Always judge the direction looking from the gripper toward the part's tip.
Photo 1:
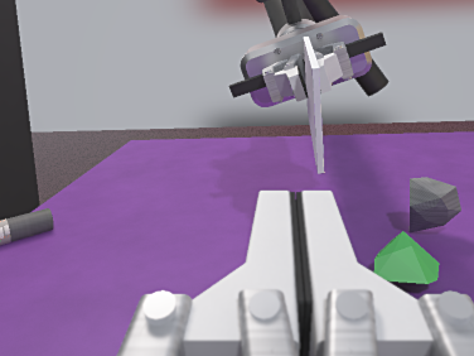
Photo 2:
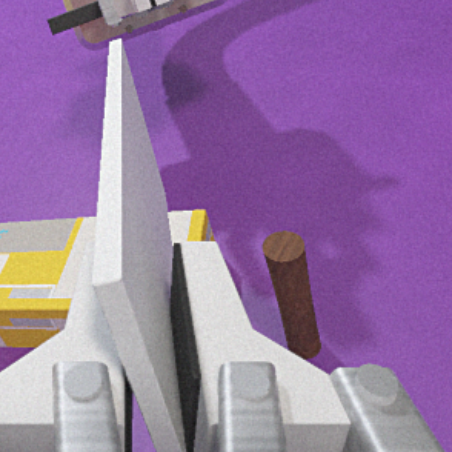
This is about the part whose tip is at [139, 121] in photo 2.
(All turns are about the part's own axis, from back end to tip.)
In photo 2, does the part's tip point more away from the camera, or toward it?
Away
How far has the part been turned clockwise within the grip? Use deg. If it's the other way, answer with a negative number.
-15.6
